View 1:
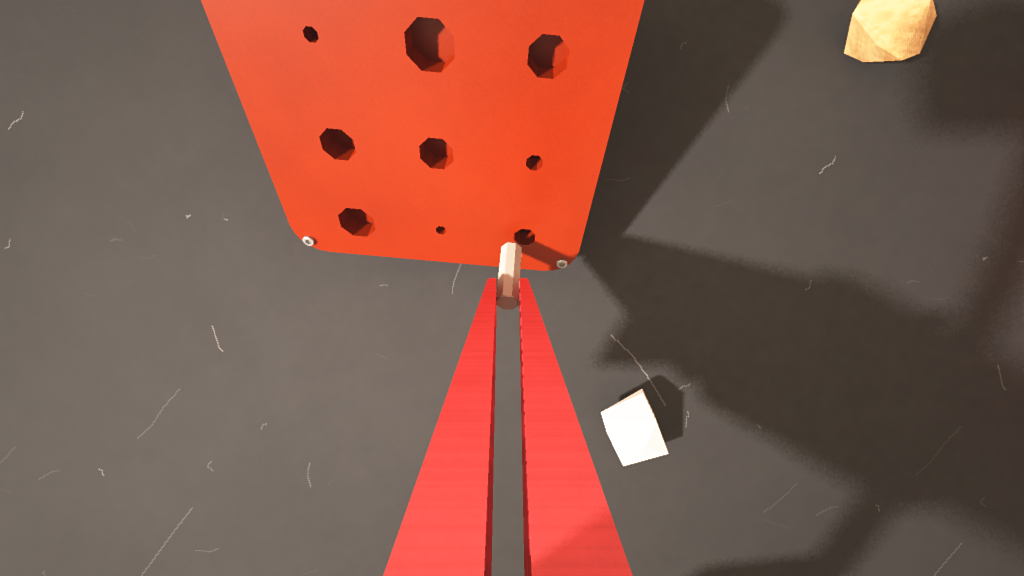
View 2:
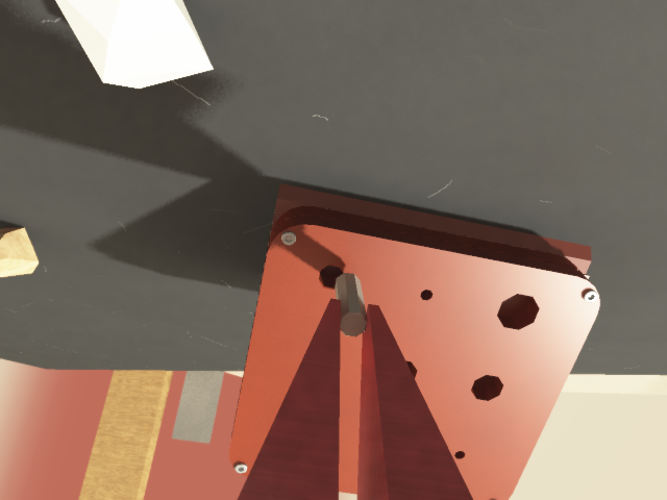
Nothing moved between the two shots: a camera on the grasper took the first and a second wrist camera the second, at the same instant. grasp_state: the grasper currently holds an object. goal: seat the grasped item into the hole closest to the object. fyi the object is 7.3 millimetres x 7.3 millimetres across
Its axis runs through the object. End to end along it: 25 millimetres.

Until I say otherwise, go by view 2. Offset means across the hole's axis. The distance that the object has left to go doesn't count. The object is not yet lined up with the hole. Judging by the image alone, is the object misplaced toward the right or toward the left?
Toward the right

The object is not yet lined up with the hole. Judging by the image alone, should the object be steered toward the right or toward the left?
Toward the left

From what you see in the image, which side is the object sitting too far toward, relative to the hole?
The right

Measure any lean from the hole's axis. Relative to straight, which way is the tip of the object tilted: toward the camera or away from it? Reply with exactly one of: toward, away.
away

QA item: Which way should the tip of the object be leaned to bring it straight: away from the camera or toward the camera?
The tip should be leaned 2° toward the camera.
